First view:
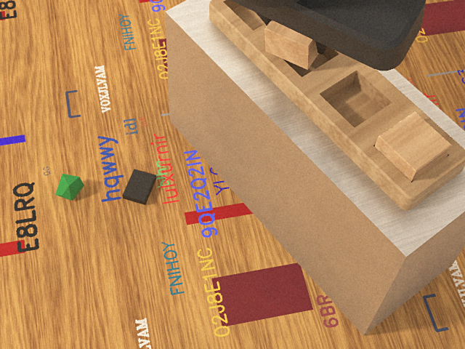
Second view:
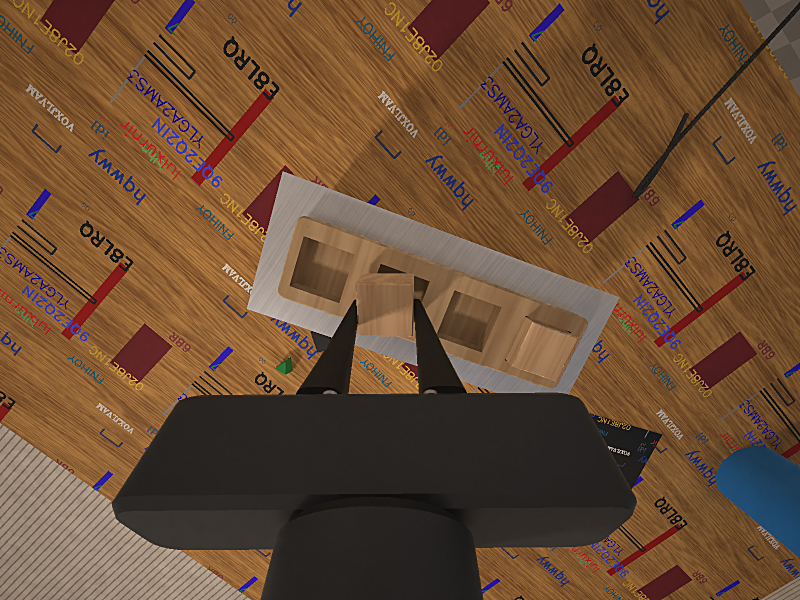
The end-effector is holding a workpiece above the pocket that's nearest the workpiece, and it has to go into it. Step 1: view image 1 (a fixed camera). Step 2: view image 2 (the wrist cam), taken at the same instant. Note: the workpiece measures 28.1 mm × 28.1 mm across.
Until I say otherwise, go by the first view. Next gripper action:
Swing the workpiece's back end 5.6 degrees right and 4.6 degrees away from the camera, pivoting on its leading end. Roll it 20.2 degrees clockwise, as seen from its back end. Shift the workpiece 4.1 mm right and 1.6 mm toward the camera. Then slide it straight in.
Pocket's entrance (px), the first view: x=304, y=50
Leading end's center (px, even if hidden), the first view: x=298, y=44
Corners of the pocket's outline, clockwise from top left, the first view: x=269, y=45, x=306, y=24, x=339, y=54, x=301, y=77
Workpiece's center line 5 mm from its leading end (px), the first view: x=298, y=38
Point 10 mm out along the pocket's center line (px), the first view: x=306, y=38
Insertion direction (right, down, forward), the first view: [-0.04, 0.53, 0.85]
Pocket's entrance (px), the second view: x=396, y=296
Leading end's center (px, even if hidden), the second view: x=388, y=297
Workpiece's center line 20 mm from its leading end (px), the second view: x=385, y=310
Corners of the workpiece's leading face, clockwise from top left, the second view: x=363, y=274, x=412, y=274, x=412, y=320, x=365, y=319
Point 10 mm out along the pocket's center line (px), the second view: x=396, y=300
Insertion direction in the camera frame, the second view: [0.00, -0.22, 0.98]
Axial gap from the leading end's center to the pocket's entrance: 2.4 mm
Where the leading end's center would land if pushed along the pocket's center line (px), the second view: x=388, y=296
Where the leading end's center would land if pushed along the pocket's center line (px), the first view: x=297, y=46
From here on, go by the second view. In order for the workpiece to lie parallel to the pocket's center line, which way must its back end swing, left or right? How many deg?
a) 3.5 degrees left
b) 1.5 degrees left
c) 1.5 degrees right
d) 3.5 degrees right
d
